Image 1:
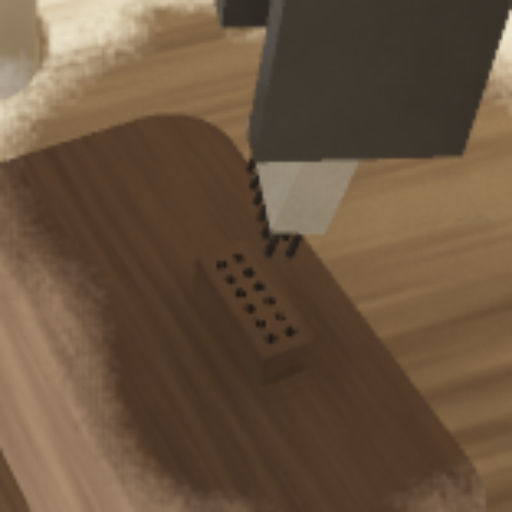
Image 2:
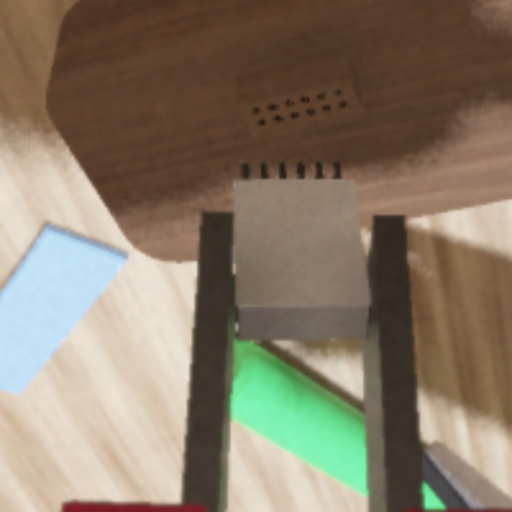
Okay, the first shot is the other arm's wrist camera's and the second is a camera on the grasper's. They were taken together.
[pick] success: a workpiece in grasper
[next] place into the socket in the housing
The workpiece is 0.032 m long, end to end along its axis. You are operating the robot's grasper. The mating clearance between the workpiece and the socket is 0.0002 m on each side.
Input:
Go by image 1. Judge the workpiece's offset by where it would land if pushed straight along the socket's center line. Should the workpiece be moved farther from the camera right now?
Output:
No
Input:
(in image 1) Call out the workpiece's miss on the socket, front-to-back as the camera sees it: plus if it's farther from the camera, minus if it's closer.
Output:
+1.4 mm
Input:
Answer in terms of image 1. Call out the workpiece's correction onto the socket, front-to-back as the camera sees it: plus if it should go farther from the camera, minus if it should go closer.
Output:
-1.4 mm
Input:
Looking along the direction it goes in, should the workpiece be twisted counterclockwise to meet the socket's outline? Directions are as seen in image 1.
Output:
Yes.
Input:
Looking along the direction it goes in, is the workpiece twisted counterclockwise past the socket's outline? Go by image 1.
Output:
No.
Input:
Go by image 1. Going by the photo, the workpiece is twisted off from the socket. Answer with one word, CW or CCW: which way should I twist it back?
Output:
CCW
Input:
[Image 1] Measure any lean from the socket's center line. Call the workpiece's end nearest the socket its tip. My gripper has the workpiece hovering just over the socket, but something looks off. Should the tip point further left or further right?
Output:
Further right.
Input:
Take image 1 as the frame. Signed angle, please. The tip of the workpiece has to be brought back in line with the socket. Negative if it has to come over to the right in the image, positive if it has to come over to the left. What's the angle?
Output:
-11°
